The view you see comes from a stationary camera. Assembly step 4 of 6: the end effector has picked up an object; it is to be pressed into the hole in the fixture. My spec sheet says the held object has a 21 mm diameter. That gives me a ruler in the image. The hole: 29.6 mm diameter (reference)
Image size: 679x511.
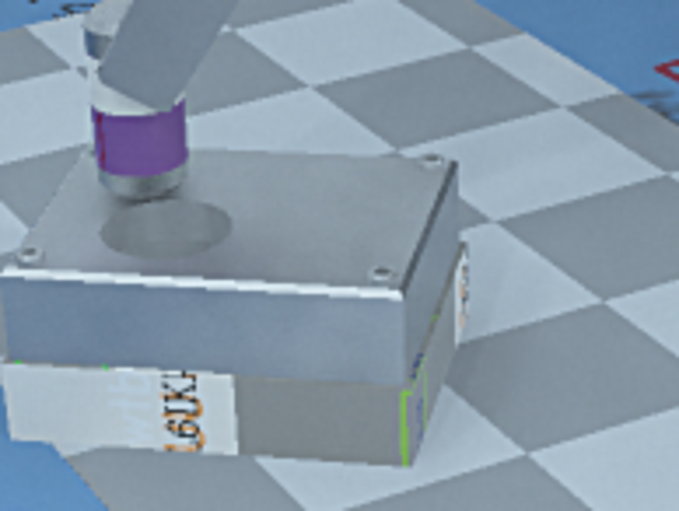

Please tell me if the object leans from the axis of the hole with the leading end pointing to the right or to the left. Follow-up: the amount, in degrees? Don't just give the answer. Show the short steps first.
Leading end at (144, 182)
10 mm back along its center line: (140, 141)
If it were straight, that would be at (140, 141)
The difference has a component of 0.0 px to the right
At about 4.45 px/mm, that's 0.0 / 4.45 = 0.0 mm
Its back end leans asin(0.0 / 10) = 0° that way
=> 0 degrees

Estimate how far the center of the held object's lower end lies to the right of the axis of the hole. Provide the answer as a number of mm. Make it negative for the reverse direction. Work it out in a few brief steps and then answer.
Leading end at (144, 182), hole at (166, 228)
Gap along the axis ≈ 2.1 mm
Pushed straight in, it lands at (145, 191)
Its miss has a component of 18.6 px to the left
Scale that way ≈ 4.45 px/mm
Offset = 18.6 / 4.45 = 4.2 mm
=> -4.2

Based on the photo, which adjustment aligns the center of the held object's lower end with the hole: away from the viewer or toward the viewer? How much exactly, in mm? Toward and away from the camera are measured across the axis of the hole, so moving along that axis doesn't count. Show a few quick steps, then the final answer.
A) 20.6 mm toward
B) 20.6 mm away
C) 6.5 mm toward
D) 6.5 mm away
Leading end at (144, 182), hole at (166, 228)
Gap along the axis ≈ 2.1 mm
Pushed straight in, it lands at (145, 191)
Its miss has a component of 39.3 px away from the viewer
Scale that way ≈ 1.91 px/mm
Offset = 39.3 / 1.91 = 20.6 mm
=> A

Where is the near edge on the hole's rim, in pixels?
(169, 258)

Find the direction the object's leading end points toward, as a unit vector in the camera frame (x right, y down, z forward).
[0.07, 0.80, 0.59]

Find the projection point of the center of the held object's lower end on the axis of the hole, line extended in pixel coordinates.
(166, 219)
